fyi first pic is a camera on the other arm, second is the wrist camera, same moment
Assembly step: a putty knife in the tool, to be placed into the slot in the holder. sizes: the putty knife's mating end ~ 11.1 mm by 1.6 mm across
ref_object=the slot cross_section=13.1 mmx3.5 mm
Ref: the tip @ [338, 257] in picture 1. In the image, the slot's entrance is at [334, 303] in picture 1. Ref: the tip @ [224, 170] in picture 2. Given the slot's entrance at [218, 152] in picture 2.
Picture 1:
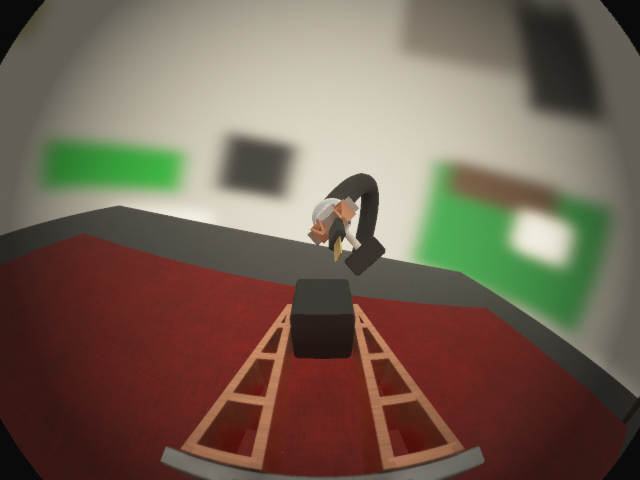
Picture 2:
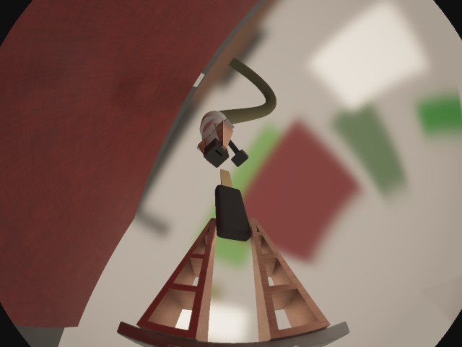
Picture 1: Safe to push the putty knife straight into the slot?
No. Swing the putty knife's tail end 3° toward the camera, pivoting on its tip. Roll it 26° clockwise, as seen from its tail end. Shift the putty knife 6 mm left and 1 mm toward the camera. Then slide it straight in.
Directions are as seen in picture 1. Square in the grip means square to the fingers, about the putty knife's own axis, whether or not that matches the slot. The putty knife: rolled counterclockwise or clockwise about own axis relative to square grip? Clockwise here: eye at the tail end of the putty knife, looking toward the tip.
Clockwise
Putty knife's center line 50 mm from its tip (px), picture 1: [336, 238]
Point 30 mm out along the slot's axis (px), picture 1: [332, 276]
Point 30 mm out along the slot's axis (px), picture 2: [219, 162]
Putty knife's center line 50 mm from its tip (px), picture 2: [228, 195]
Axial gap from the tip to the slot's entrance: 61 mm
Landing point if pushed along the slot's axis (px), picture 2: [221, 149]
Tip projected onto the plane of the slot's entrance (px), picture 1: [345, 304]
